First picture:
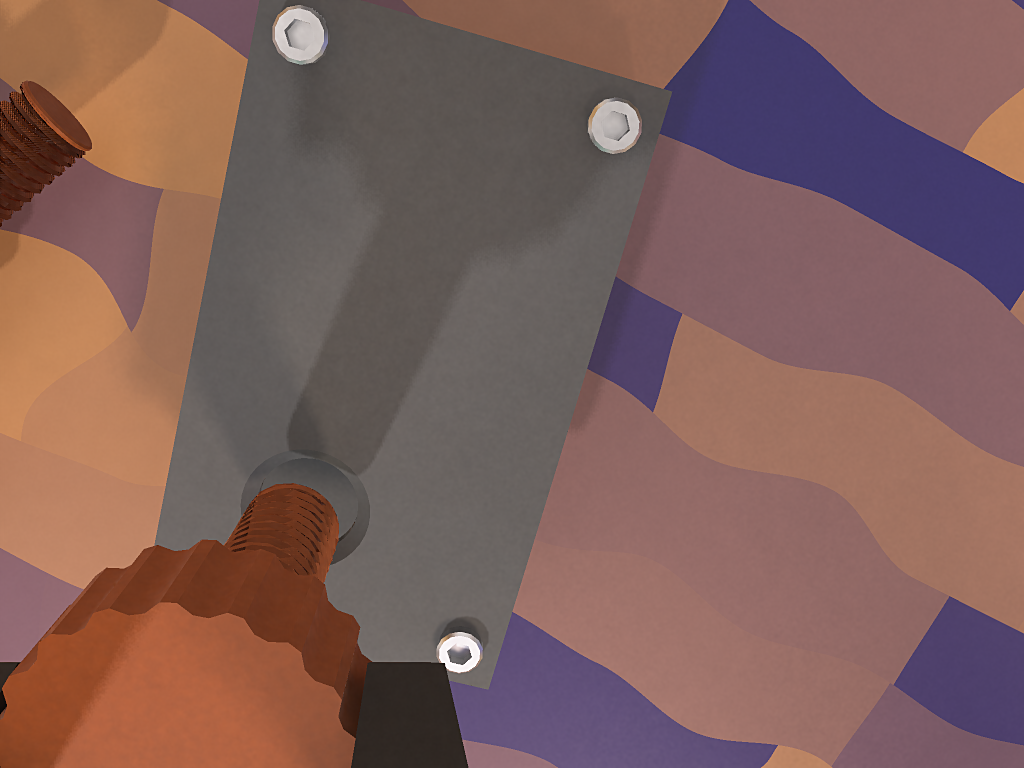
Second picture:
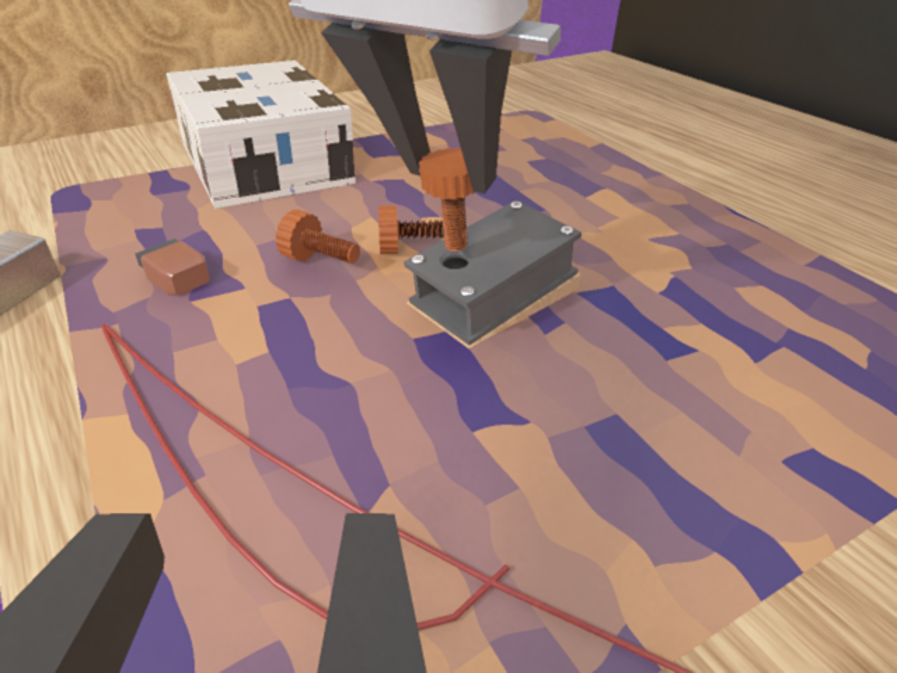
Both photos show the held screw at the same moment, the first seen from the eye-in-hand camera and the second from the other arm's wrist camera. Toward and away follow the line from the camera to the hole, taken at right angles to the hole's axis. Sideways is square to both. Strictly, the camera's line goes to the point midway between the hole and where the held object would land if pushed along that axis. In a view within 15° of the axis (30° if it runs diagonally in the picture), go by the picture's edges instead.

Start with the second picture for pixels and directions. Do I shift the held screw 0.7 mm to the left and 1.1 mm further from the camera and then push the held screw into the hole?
Not yet. That move goes the wrong way. Shift the held screw 0.7 mm to the left and 1.1 mm nearer to the camera. Then guide it straight in.
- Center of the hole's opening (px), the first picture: (305, 510)
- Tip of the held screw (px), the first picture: (292, 526)
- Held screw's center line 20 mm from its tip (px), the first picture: (253, 607)
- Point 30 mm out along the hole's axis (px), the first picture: (250, 628)
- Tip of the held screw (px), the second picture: (456, 245)
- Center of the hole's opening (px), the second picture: (455, 259)
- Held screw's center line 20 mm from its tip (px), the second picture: (453, 210)
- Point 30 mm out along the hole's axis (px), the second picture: (452, 208)
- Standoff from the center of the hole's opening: 7.9 mm
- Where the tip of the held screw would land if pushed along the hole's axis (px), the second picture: (456, 258)
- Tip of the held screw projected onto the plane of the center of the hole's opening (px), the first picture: (304, 501)
